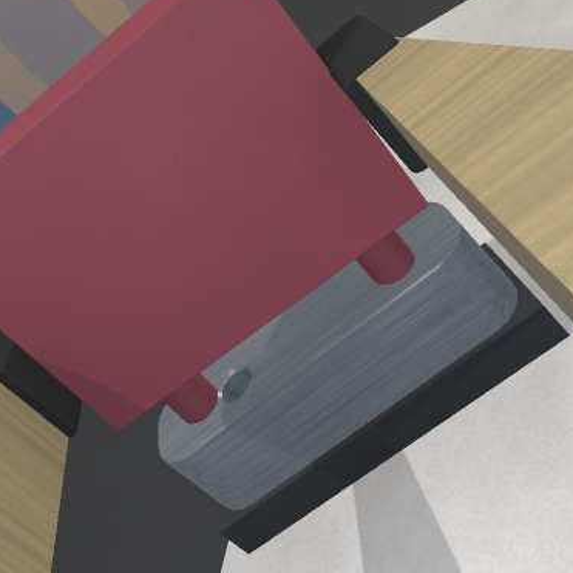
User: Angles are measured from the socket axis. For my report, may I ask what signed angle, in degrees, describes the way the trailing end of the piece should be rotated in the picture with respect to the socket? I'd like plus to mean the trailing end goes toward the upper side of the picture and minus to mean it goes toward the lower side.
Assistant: -4°
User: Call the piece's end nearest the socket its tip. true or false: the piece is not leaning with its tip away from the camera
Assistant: false
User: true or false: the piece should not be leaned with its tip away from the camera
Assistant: true
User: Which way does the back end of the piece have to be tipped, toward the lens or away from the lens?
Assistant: Away from the lens
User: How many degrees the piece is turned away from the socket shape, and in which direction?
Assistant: 3° counterclockwise
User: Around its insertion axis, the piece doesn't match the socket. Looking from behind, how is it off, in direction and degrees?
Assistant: Counter-clockwise by 3°
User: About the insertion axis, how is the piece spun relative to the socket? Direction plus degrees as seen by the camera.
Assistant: CCW 3°
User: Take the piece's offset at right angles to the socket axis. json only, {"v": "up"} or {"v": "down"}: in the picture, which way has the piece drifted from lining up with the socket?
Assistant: {"v": "down"}
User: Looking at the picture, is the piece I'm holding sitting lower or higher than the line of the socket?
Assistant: lower
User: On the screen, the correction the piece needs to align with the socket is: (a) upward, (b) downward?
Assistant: (a) upward
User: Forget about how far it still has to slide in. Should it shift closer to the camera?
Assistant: No
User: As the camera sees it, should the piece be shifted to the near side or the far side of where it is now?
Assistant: the far side
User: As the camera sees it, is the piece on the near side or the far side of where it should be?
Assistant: the near side
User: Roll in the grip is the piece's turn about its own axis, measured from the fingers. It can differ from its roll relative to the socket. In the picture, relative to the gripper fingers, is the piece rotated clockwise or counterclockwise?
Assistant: It's rotated counterclockwise.
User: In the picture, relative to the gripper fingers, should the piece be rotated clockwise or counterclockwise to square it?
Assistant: It should be rotated clockwise.
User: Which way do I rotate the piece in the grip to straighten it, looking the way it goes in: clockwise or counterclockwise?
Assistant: clockwise
